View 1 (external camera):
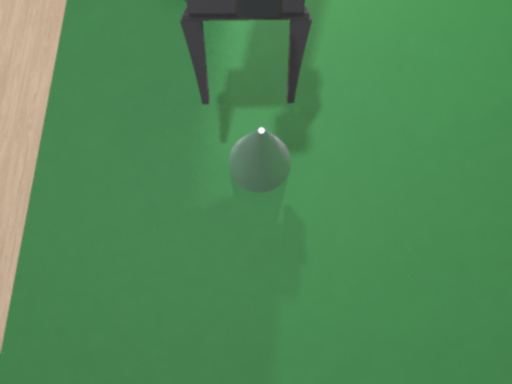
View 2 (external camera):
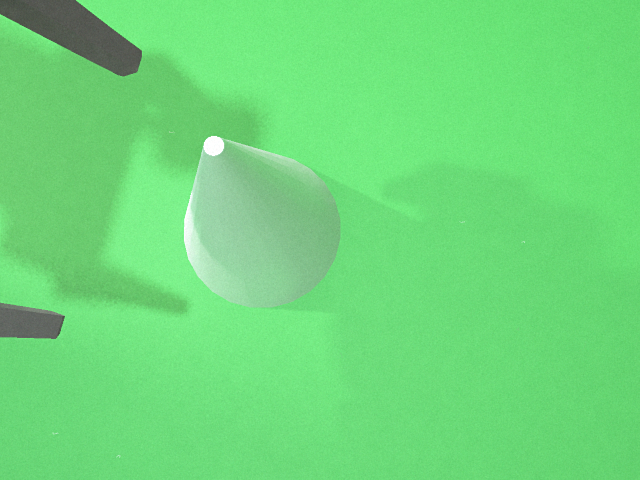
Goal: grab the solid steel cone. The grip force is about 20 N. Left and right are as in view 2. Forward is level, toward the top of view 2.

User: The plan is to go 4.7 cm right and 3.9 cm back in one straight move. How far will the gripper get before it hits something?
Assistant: About 4.0 cm
